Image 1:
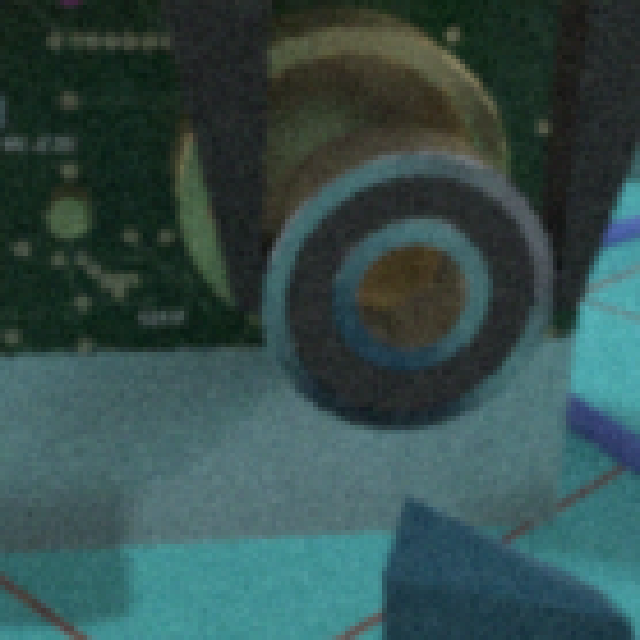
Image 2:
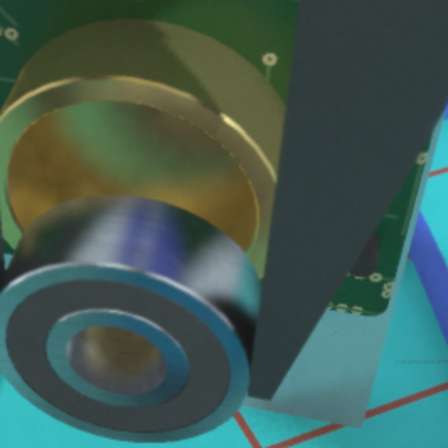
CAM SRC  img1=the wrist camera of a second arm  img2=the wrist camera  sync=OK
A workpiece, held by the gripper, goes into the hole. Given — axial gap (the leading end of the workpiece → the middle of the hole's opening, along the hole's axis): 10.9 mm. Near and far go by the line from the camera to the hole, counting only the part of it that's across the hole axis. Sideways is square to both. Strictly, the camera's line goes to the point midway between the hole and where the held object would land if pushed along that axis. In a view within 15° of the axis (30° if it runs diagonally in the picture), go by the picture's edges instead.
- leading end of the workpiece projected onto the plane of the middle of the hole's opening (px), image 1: [372, 232]
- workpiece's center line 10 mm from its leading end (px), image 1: [405, 286]
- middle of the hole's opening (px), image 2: [128, 207]
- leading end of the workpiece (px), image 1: [388, 259]
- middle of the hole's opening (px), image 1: [348, 191]
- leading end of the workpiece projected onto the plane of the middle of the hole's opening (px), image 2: [152, 241]
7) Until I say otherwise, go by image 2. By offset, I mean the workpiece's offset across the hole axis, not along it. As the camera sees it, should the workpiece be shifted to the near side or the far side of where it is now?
the near side
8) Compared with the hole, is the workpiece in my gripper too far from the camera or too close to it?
It's too far from the camera.
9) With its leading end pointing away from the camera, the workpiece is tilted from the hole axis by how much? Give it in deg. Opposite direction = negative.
0
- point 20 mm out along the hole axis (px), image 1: [376, 239]
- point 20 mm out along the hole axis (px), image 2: [95, 303]
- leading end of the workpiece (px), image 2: [136, 291]
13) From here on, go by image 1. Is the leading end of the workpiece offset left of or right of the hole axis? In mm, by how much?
0.0 mm
